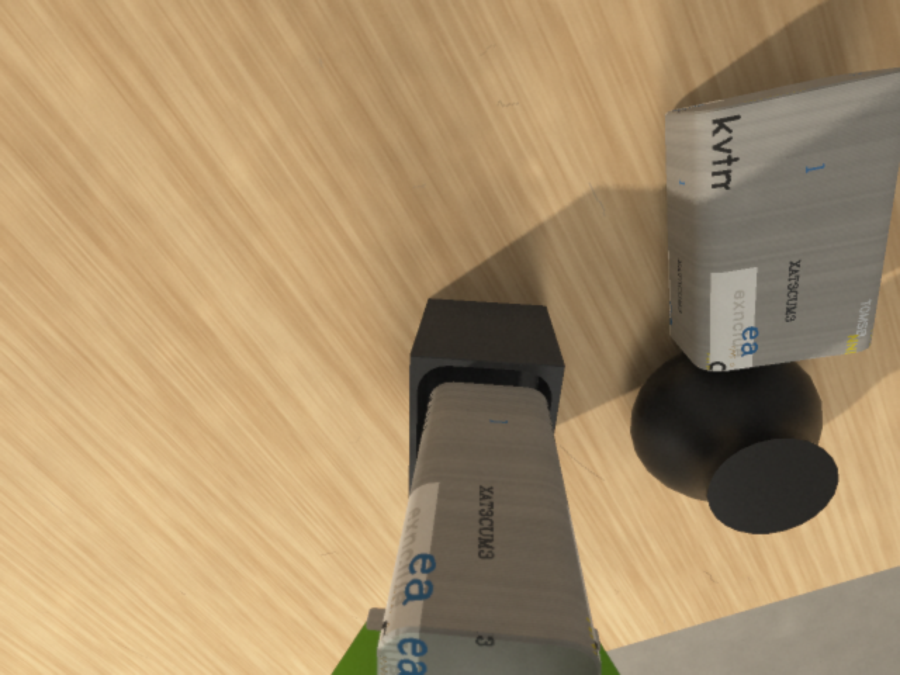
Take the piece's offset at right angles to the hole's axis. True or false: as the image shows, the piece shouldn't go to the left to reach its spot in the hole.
False
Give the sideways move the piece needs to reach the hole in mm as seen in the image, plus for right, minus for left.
-1.4 mm
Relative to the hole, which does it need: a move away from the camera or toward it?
toward
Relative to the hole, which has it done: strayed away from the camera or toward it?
away
